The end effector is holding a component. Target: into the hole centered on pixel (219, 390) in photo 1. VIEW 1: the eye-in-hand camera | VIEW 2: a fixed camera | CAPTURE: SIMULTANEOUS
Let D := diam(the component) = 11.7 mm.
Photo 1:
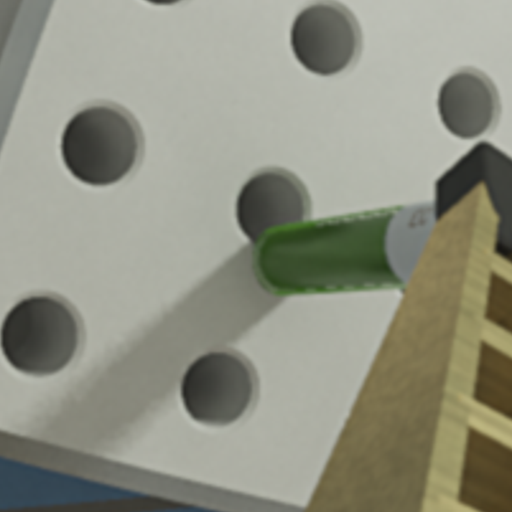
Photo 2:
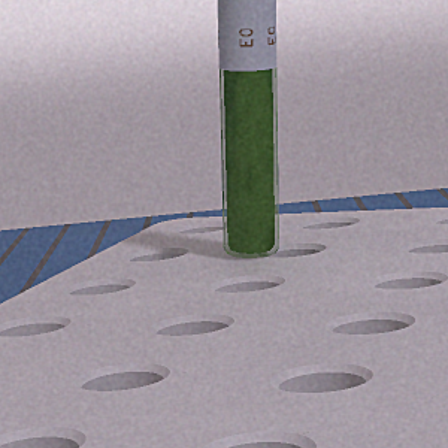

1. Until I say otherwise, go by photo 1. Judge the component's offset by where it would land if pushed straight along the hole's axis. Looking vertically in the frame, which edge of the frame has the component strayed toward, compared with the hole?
The top edge

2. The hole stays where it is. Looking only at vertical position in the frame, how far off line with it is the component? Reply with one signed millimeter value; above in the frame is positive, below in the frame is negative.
+22.6 mm

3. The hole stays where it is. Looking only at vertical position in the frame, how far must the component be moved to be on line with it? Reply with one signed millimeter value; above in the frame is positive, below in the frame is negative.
-22.6 mm

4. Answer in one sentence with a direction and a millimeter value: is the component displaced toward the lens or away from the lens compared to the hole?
It is displaced 6.6 mm away from the lens.

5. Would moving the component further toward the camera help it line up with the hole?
Yes

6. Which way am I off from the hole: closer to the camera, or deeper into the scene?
Deeper into the scene.

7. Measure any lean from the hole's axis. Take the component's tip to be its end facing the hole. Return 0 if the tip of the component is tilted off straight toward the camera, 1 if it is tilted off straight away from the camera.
0

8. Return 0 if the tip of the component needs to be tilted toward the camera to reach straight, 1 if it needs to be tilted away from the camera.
1

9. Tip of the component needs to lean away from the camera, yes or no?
Yes

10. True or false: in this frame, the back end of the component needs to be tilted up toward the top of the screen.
False

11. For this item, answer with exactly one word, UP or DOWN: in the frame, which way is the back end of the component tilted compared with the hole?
UP
